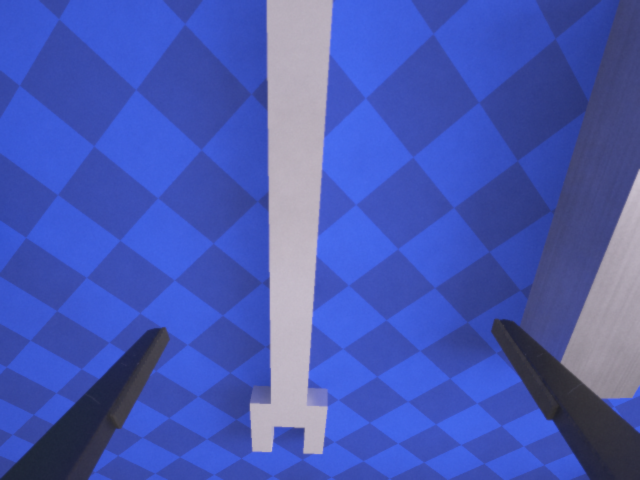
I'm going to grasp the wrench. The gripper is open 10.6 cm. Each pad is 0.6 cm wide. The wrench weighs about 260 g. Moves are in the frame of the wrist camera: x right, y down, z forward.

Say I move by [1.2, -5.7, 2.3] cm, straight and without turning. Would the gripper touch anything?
Yes.

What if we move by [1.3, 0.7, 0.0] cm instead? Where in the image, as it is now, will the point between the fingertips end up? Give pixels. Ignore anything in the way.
[368, 349]

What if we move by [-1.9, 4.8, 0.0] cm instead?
[270, 475]

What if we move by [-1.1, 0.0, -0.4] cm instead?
[295, 332]

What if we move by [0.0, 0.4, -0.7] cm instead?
[329, 348]

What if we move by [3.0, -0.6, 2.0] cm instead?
[403, 300]
